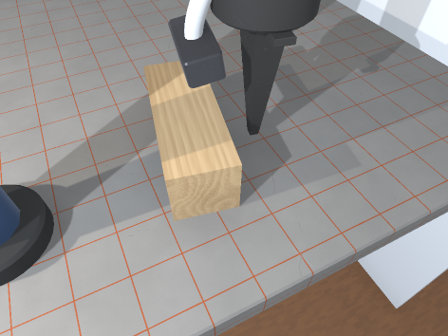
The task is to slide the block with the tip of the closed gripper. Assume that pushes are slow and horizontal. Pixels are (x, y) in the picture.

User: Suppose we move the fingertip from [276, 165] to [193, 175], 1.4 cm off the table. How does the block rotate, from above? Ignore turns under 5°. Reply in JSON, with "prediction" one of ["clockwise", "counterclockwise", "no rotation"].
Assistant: {"prediction": "clockwise"}
